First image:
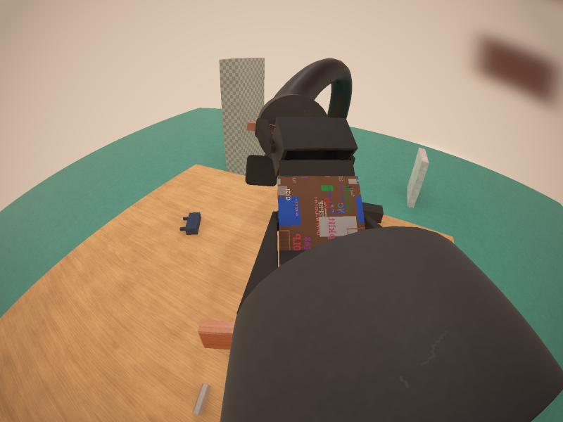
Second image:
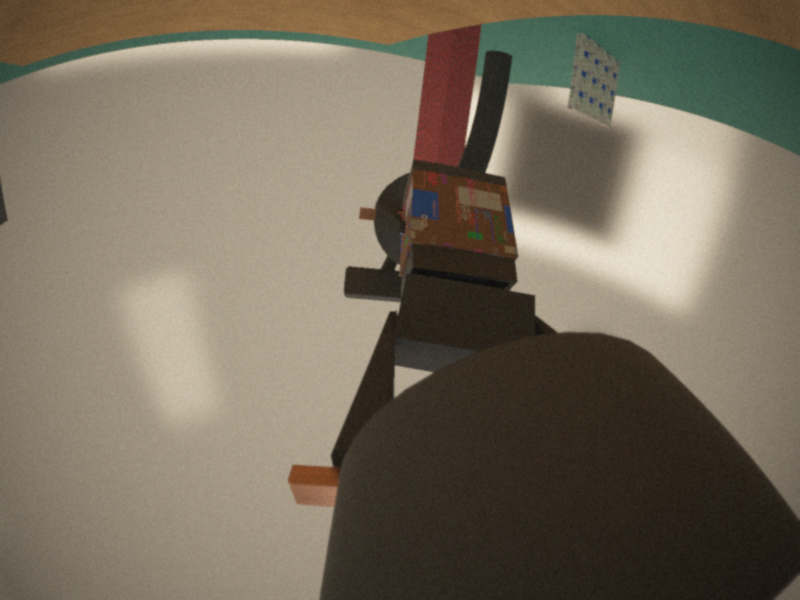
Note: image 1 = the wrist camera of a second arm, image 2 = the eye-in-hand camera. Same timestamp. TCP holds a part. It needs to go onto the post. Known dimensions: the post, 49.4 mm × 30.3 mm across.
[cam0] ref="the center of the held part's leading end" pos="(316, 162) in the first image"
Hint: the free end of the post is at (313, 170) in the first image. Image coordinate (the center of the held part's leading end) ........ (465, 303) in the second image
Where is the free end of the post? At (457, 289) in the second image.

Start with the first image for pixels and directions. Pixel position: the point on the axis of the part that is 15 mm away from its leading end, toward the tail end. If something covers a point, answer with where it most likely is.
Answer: (311, 146)
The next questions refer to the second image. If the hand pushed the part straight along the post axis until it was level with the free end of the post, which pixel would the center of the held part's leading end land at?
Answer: (464, 287)
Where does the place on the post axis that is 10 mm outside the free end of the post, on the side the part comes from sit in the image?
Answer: (457, 309)
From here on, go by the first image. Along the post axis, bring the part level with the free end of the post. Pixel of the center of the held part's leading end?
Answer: (317, 172)
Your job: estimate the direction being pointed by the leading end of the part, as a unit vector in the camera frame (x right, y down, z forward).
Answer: [0.16, 0.93, -0.32]
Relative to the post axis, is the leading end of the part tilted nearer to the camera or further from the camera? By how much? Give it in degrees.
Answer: 0°
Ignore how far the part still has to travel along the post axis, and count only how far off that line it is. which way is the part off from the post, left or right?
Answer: right
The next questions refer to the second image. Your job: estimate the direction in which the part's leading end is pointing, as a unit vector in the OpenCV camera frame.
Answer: [0.20, -0.87, 0.45]
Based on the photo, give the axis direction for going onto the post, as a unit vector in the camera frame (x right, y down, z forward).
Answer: [0.06, -0.91, 0.41]
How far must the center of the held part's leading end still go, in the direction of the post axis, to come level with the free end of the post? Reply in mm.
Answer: 8 mm
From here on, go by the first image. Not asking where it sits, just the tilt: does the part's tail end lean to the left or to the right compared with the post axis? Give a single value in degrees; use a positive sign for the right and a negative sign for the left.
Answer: -9
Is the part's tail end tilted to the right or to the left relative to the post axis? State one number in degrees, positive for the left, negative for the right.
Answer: +9
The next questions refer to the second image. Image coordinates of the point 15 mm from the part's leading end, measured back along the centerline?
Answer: (461, 333)
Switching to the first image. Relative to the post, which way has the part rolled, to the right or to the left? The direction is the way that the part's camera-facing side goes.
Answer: right
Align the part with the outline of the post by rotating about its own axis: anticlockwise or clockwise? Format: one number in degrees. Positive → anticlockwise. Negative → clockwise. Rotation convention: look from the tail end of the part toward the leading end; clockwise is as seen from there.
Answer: -10
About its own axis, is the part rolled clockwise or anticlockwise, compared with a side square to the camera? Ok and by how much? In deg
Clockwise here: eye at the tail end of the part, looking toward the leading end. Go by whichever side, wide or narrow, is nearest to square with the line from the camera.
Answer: 25° anticlockwise
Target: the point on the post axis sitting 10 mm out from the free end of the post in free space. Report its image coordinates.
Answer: (312, 158)
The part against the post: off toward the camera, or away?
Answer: away
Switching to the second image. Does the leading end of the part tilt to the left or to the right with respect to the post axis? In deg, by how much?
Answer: 7° right
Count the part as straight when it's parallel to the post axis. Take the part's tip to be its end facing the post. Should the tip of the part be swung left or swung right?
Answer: It should be swung left.
